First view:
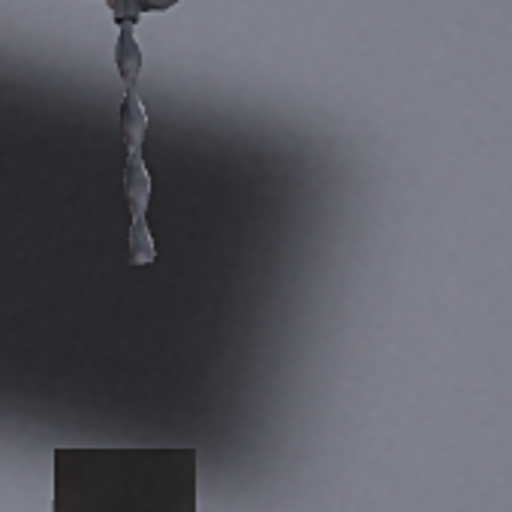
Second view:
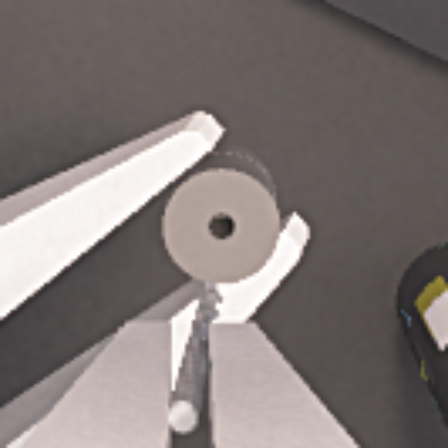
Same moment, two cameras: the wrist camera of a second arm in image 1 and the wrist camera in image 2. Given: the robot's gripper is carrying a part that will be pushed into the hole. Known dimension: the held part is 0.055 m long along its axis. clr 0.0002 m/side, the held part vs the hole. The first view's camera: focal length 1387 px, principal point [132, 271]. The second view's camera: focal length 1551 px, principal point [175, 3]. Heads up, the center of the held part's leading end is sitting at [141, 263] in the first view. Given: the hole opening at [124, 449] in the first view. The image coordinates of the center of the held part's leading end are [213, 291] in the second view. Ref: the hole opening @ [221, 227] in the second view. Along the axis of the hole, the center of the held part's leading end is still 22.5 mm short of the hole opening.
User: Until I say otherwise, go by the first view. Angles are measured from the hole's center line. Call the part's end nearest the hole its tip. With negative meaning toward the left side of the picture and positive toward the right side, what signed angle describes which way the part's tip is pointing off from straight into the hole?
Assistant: +3°
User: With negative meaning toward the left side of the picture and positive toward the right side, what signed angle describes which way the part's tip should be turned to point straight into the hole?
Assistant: -3°
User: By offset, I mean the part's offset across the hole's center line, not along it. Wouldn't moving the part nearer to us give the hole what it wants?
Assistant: No
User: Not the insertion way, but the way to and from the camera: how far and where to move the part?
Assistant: 3.3 mm farther from the camera
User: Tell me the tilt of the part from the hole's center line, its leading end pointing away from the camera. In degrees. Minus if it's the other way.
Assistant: +1
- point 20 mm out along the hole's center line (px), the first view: [123, 287]
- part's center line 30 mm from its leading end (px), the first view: [127, 25]
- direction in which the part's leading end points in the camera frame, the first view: [0.06, 0.99, -0.11]
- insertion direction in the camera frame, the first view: [0.00, 0.99, -0.12]
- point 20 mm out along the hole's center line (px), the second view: [221, 259]
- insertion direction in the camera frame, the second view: [0.03, -0.07, 1.00]
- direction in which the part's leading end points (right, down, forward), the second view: [0.08, -0.04, 1.00]
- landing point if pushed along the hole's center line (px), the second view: [214, 252]
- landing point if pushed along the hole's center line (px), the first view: [142, 449]
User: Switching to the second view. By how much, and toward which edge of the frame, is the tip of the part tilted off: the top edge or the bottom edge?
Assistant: 2° toward the bottom edge
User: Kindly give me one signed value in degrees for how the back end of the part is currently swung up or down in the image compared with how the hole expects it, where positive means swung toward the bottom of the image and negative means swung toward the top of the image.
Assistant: -2°
